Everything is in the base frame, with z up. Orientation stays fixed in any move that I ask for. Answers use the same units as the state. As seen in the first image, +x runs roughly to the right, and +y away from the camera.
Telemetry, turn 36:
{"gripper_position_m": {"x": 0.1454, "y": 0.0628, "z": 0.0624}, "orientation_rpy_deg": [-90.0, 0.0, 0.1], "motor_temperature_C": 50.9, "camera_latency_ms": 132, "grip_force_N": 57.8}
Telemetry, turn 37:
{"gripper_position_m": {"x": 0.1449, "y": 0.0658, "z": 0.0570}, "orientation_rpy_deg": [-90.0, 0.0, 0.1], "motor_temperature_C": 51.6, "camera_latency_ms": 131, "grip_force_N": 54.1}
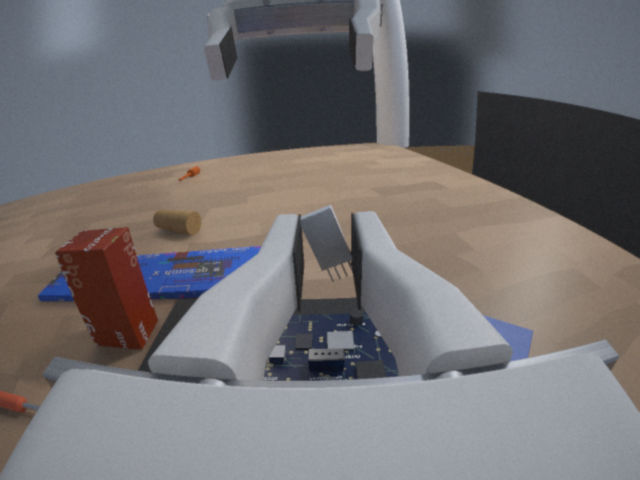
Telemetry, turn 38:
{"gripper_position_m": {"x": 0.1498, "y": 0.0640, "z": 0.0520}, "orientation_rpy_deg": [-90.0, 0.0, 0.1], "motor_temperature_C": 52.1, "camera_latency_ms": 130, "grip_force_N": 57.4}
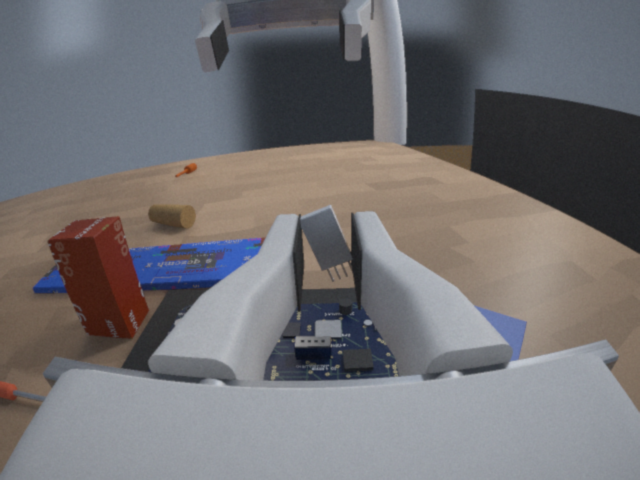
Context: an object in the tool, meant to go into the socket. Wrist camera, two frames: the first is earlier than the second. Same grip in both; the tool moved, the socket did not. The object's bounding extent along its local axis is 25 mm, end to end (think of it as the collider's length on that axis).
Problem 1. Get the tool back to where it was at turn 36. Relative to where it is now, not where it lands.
{"x": -0.0044, "y": -0.0012, "z": 0.0104}
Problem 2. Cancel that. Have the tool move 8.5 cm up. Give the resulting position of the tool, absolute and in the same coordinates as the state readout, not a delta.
{"x": 0.1498, "y": 0.0640, "z": 0.1370}
